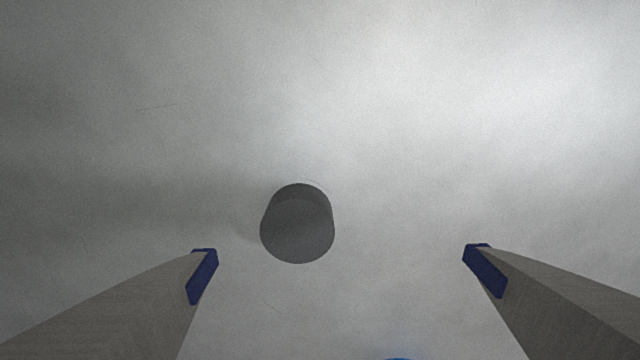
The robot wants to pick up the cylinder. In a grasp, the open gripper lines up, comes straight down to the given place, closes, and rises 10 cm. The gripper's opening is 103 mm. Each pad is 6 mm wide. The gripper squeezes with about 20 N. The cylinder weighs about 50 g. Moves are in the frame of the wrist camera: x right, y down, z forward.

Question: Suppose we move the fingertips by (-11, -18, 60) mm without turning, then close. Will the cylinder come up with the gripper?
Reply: No.
